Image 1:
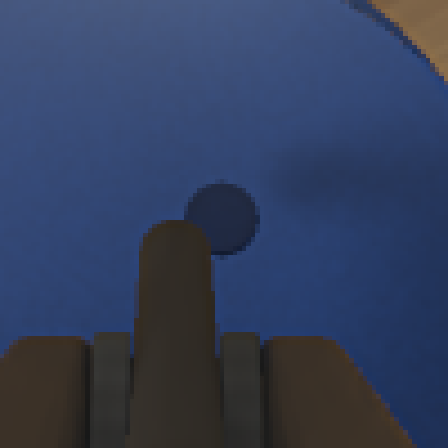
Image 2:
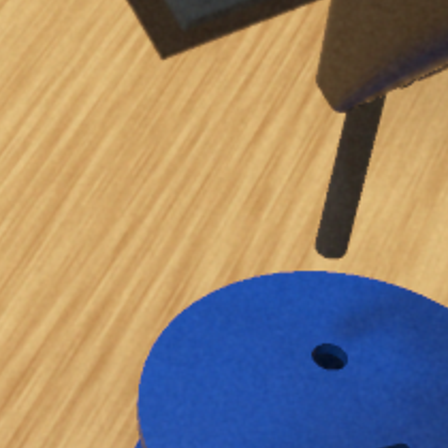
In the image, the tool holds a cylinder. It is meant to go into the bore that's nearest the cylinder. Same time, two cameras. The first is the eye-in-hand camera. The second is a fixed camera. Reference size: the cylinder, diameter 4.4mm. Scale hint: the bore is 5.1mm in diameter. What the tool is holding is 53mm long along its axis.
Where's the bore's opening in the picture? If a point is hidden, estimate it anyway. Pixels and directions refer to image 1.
(221, 219)
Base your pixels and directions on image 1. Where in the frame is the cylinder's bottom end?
(175, 253)
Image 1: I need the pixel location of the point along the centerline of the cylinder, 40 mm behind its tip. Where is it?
(176, 421)
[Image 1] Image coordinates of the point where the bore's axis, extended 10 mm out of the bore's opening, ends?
(224, 246)
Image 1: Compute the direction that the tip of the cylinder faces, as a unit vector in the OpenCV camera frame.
[0.00, -0.07, 1.00]
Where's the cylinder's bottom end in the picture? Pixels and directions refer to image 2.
(330, 249)
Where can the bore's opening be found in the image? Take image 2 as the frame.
(329, 356)
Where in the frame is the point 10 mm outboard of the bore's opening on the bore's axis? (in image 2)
(341, 307)
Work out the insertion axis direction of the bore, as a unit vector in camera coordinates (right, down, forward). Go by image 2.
[-0.06, 0.75, 0.66]
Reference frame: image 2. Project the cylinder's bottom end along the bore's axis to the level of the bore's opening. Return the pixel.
(305, 358)
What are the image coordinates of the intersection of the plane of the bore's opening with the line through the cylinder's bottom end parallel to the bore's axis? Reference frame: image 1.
(175, 196)
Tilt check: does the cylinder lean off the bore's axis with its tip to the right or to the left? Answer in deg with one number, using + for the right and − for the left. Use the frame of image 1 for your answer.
-0.1
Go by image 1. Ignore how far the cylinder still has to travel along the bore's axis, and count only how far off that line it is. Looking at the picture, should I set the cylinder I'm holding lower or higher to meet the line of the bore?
lower
